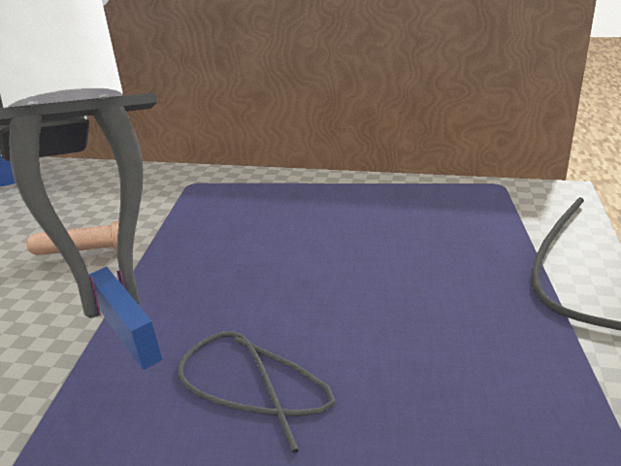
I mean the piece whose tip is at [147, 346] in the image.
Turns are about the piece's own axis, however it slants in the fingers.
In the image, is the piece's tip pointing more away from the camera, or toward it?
toward
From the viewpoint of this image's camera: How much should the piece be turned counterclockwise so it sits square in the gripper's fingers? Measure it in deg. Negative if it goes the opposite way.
-10
